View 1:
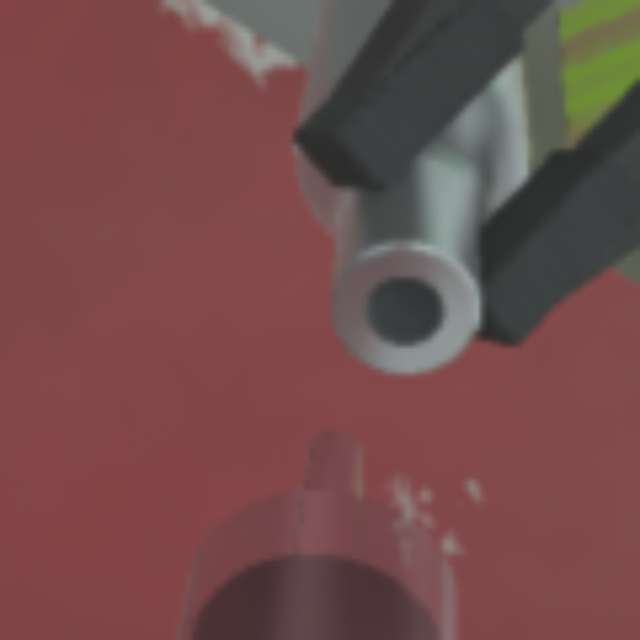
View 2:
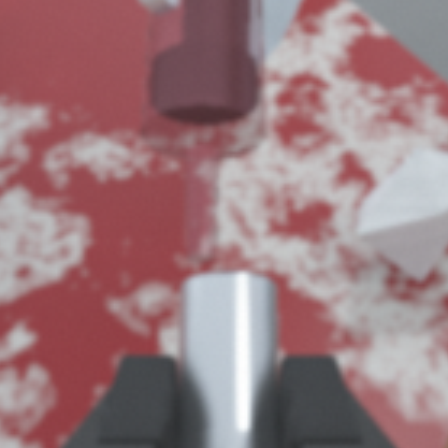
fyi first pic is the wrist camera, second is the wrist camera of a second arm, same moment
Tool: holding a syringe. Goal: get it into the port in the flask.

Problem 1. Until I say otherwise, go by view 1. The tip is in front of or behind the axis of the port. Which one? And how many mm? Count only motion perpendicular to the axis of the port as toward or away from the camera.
10.0 mm behind

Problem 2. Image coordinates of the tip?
[335, 451]

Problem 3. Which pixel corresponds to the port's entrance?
[404, 311]

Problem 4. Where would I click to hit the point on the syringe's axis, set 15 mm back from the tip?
[325, 558]

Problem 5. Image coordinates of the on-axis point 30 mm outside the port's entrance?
[395, 518]

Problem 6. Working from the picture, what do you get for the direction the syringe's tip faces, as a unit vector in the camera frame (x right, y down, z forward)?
[0.00, -0.62, 0.79]

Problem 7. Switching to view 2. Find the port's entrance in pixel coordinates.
[228, 285]

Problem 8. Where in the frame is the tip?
[201, 258]

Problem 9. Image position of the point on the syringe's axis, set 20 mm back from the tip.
[203, 136]

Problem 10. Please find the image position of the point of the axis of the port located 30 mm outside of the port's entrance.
[228, 88]

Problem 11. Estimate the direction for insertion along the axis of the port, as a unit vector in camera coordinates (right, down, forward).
[0.00, 0.82, -0.57]

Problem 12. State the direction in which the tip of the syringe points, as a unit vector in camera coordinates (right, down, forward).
[0.00, 0.82, -0.57]

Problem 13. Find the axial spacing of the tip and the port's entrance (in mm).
7.0

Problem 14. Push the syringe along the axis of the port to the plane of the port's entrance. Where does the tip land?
[200, 307]

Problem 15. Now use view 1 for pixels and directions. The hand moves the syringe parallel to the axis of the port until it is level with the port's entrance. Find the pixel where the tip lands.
[340, 406]
